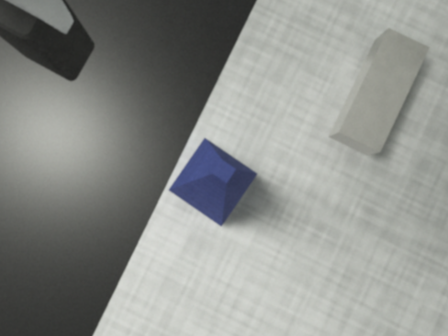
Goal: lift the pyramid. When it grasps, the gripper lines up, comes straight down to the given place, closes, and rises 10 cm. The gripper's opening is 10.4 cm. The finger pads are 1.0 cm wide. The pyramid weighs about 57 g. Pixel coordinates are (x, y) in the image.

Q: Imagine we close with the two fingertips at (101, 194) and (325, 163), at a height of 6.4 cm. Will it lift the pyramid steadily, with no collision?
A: Yes.
